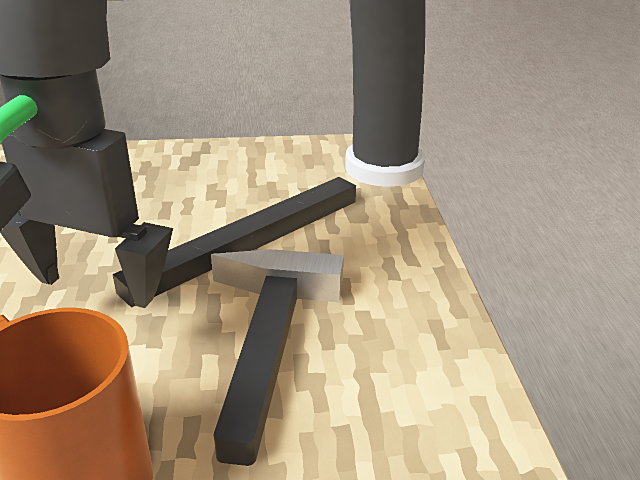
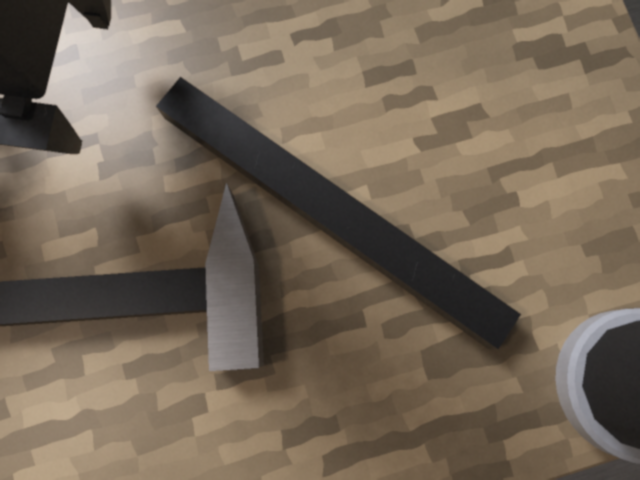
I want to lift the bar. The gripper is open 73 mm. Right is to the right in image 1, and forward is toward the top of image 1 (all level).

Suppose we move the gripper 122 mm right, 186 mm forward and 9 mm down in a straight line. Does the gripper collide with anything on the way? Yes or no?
No
